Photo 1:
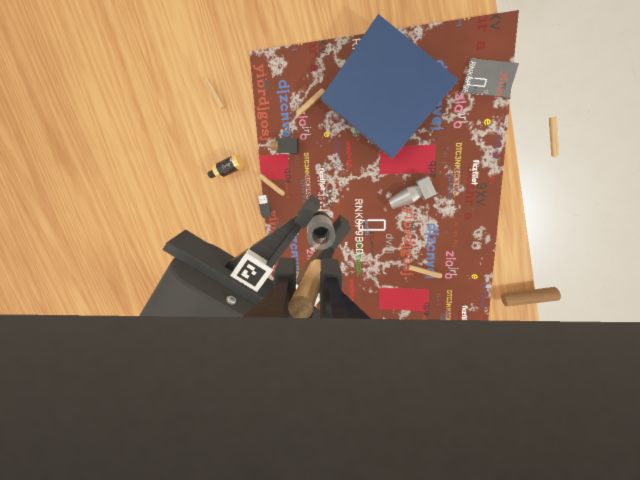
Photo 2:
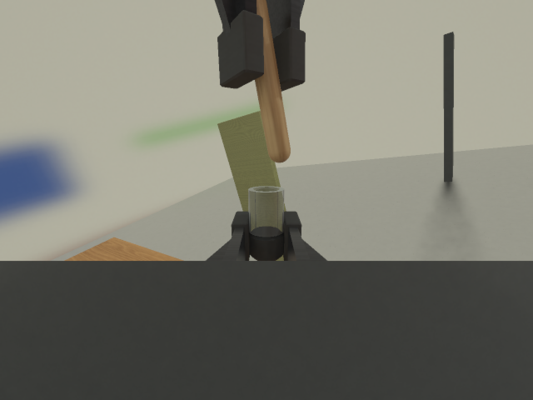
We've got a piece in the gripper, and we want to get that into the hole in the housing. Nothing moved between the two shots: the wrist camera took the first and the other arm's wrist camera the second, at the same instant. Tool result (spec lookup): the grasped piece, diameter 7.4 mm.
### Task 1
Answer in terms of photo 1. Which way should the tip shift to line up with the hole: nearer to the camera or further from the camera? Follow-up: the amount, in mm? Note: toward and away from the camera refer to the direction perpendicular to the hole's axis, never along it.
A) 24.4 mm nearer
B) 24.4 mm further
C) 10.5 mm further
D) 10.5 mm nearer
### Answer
D
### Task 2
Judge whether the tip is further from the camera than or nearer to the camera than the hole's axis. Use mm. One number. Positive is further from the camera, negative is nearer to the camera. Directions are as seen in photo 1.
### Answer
10.5
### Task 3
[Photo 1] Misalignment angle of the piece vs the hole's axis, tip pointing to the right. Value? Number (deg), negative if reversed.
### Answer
7
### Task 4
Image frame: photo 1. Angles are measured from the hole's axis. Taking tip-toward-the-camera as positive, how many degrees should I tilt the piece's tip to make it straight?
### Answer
7 degrees
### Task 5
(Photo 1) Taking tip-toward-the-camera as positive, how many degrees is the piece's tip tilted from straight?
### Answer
-7 degrees
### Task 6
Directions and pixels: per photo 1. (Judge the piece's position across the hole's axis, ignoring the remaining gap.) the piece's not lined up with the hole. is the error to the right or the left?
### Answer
to the left
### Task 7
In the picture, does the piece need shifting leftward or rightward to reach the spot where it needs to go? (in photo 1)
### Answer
It needs shifting rightward.
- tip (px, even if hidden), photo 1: (318, 265)
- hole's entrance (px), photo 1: (321, 236)
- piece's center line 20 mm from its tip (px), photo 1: (312, 279)
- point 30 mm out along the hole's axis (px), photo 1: (324, 258)
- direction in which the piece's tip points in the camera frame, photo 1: [0.11, -0.18, 0.98]
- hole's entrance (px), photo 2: (266, 189)
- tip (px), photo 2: (281, 162)
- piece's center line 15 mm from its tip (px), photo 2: (273, 115)
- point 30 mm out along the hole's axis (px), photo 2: (266, 104)
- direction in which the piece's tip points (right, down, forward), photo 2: [0.19, 0.96, 0.21]
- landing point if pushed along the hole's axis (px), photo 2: (280, 194)
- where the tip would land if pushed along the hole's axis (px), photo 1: (317, 257)
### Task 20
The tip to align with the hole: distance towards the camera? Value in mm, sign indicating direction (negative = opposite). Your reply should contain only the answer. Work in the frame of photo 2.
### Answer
-9.5
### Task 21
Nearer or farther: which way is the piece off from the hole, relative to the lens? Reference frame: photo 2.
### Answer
Nearer
